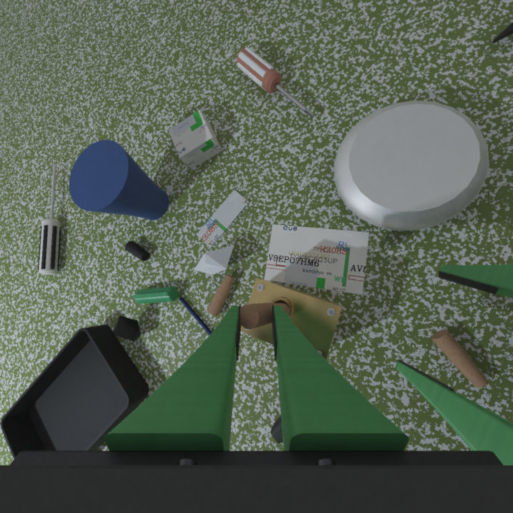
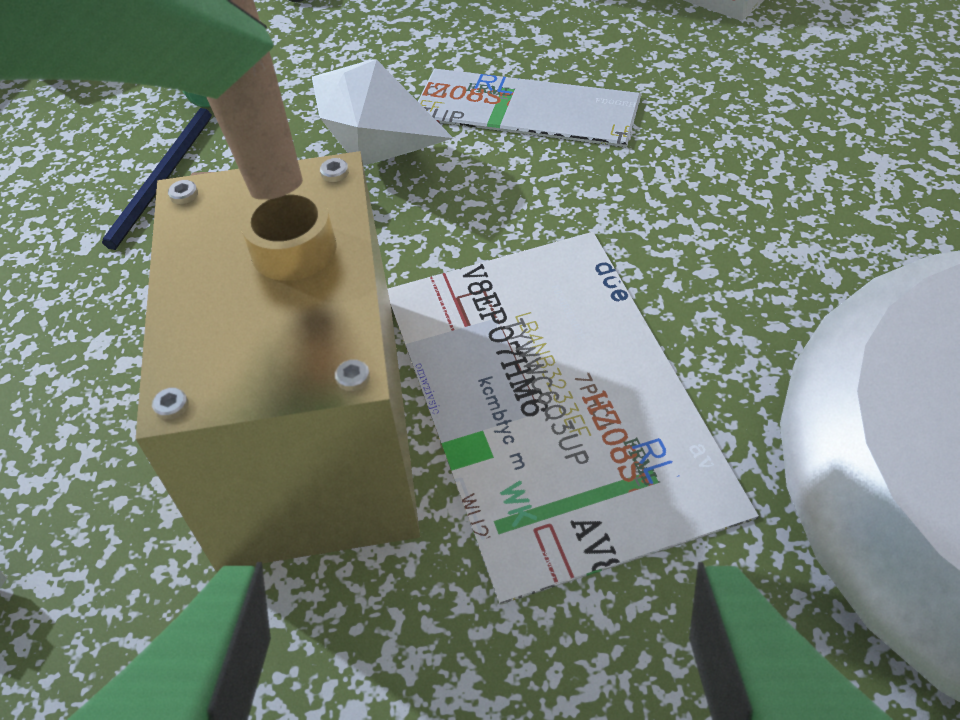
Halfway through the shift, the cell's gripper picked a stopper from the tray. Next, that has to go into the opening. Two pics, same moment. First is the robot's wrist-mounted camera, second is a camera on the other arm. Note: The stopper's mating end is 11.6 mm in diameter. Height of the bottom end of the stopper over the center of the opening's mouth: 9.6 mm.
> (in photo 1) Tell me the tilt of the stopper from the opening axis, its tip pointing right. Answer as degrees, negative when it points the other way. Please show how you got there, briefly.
Tip at x=282, y=310
30 mm back along its center line: x=257, y=314
If it were straight, that would be at x=273, y=315
The difference has a component of 16.3 px left
At about 1.87 px/mm, that's 16.3 / 1.87 = 8.7 mm
Its tail end leans asin(8.7 / 30) = 17° that way, so its tip points right
Final answer: 17
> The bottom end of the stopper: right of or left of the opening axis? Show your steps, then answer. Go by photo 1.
Tip at x=282, y=310, opening at x=280, y=308
Gap along the axis ≈ 9.6 mm
Pushed straight in, it lands at x=284, y=309
Its miss has a component of 4.2 px right
Scale that way ≈ 1.46 px/mm
Offset = 4.2 / 1.46 = 2.9 mm
Final answer: Right
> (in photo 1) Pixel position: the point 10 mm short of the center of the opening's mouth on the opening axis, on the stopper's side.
x=278, y=310
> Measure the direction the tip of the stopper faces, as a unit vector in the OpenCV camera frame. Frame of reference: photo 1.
[0.54, 0.12, 0.84]
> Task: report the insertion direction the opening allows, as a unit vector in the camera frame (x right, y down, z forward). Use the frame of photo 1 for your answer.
[0.27, 0.14, 0.95]
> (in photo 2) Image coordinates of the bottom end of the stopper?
x=276, y=186
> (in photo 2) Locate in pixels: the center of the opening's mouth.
x=284, y=217
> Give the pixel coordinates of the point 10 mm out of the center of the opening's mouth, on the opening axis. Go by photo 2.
x=271, y=174
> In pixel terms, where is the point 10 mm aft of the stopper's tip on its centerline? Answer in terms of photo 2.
x=257, y=131
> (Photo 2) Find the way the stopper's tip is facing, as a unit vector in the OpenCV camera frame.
[0.19, 0.79, 0.58]
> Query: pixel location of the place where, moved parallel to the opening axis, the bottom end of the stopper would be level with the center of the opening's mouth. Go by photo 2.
x=288, y=227
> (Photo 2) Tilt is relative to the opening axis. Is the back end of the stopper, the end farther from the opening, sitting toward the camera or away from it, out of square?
Away from it
